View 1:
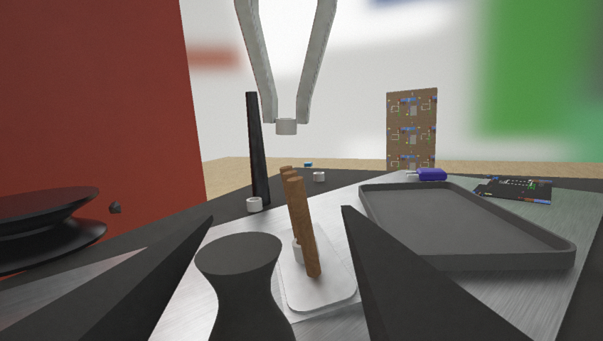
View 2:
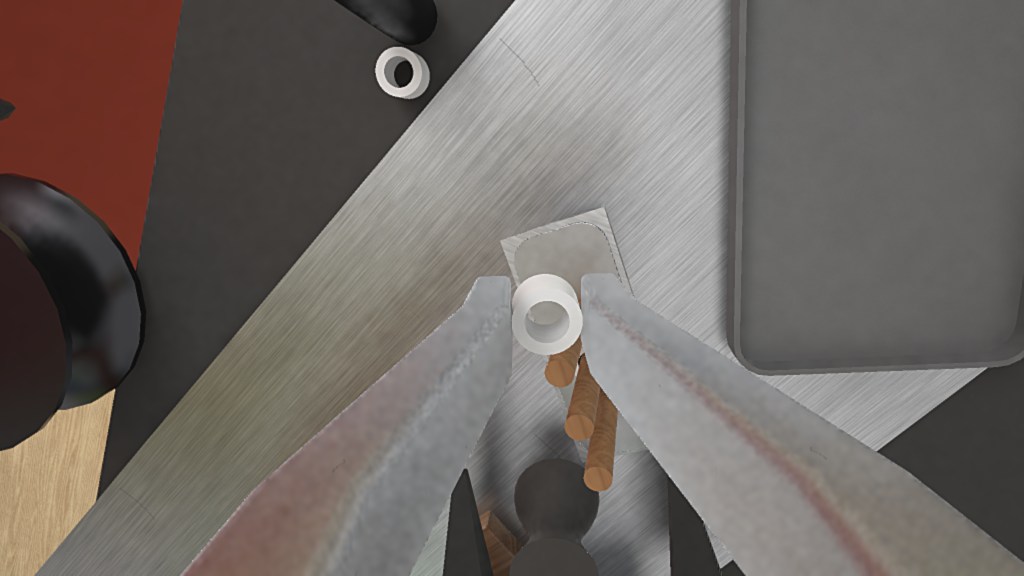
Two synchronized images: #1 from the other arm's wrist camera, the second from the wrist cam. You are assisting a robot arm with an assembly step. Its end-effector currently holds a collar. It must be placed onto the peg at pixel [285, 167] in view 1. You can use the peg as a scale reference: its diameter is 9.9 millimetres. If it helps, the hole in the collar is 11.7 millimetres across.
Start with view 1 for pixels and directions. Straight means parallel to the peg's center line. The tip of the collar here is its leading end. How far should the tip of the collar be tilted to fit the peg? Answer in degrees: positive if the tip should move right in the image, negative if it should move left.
+11.4°
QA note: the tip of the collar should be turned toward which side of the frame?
Right
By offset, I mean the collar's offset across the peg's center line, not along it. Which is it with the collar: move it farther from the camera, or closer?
Move it closer to the camera, 31.1 mm.
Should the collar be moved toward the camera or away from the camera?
toward the camera
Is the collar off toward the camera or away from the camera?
away from the camera
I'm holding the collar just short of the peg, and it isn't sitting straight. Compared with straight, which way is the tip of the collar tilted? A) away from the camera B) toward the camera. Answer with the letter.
A
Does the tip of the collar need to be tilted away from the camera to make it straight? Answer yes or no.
no
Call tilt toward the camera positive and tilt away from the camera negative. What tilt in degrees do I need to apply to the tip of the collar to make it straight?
+2.9°
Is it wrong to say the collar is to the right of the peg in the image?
No
